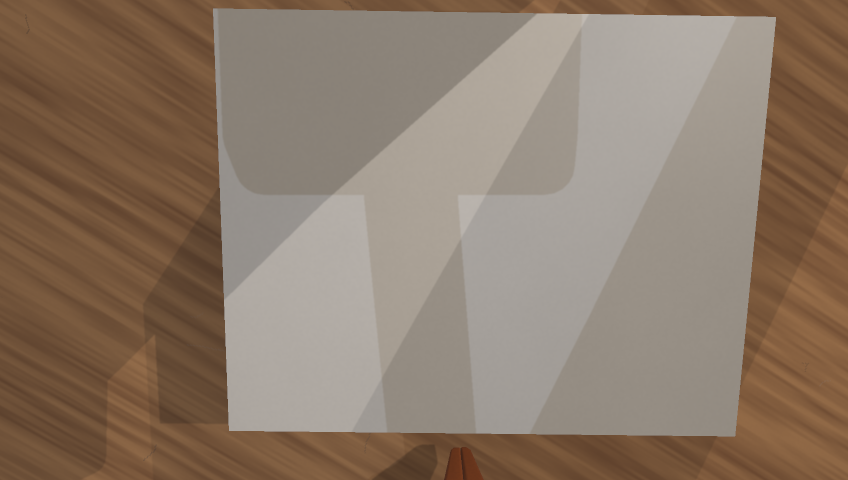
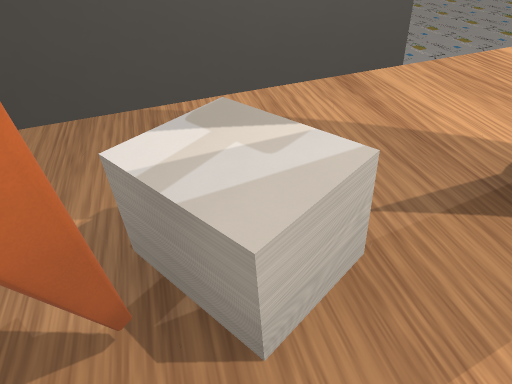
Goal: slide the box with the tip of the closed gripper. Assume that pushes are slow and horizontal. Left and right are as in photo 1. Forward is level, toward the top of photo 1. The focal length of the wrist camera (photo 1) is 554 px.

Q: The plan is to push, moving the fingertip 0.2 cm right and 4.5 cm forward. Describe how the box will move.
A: It slides along with almost no turn.
